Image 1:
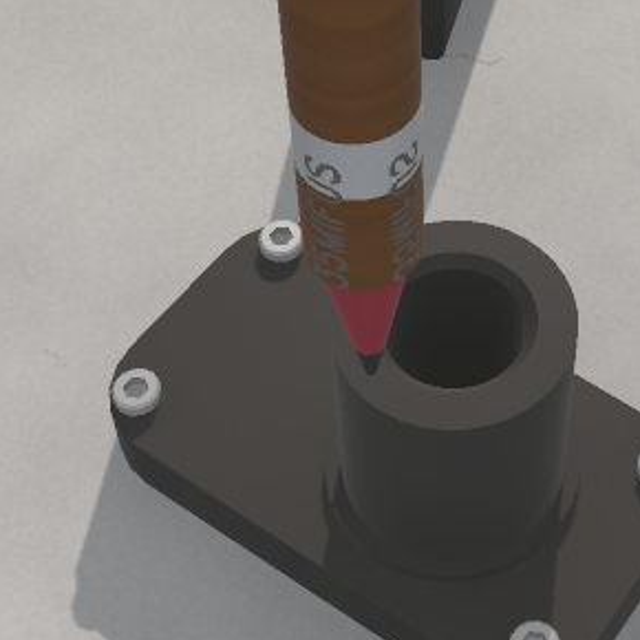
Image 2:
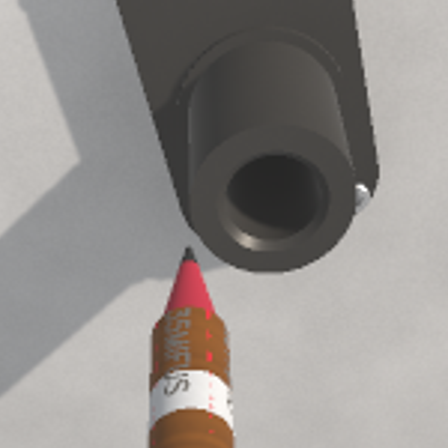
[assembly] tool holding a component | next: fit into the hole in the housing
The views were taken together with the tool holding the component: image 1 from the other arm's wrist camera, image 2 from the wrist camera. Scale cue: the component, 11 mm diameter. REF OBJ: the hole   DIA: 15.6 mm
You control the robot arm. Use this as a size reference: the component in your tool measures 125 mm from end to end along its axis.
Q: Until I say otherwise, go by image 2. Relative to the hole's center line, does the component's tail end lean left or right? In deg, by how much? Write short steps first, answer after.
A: Leading end at (188, 249)
30 mm back along its center line: (190, 370)
If it were straight, that would be at (190, 370)
The difference has a component of 0.0 px left
At about 7.24 px/mm, that's 0.0 / 7.24 = 0.0 mm
Its tail end leans asin(0.0 / 30) = 0° that way
Answer: 0°
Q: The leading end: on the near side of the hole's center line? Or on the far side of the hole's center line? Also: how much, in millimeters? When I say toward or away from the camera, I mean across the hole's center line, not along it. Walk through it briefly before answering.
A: Image 2: leading end at (188, 249), hole at (273, 203)
Image 1: leading end at (371, 370), hole at (455, 320)
Let g be the gap along the axis, d the offset away from image 2's camera, and s the offset to the right in image 2
s ≈ -13.9 mm
In image 2 it looks 5.1 mm out along the axis: 0.51 g + 0.86 d + 0.07 s = 5.1
In image 1 it looks -5.0 mm out along the axis: 0.54 g - 0.6 d + 0.59 s = -5.0
Solving: g = 8.3 mm, d = 2.1 mm
Answer: Far side, 2.1 mm
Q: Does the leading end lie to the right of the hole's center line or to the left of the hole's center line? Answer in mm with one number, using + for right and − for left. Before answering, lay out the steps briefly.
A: Leading end at (188, 249), hole at (273, 203)
Gap along the axis ≈ 8.3 mm
Pushed straight in, it lands at (188, 221)
Its miss has a component of 85.7 px left
Scale that way ≈ 6.16 px/mm
Offset = 85.7 / 6.16 = 13.9 mm
Answer: -13.9
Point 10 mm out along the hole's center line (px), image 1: (455, 268)
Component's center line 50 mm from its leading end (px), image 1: (352, 46)
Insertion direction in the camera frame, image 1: [-0.09, 0.64, 0.76]
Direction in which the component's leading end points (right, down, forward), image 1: [-0.09, 0.64, 0.76]
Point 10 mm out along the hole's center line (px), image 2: (277, 237)
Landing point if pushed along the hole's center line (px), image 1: (373, 412)
